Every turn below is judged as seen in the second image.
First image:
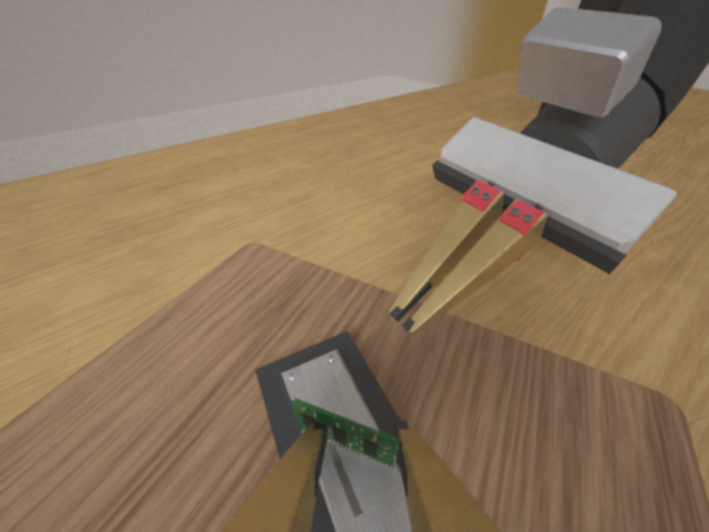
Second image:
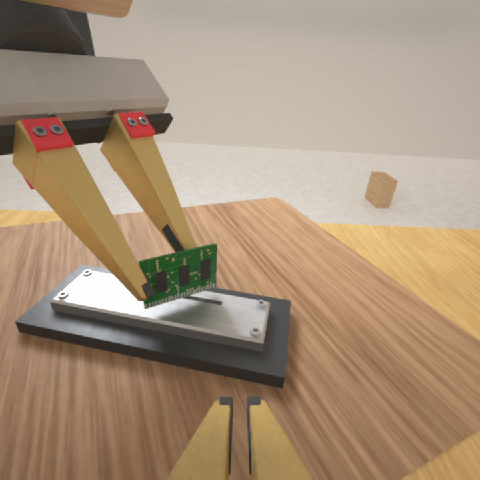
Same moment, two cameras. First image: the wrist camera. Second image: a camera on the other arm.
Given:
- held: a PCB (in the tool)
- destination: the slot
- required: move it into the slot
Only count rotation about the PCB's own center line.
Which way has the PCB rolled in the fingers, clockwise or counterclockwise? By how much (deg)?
21 degrees clockwise

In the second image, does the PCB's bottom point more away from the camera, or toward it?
away
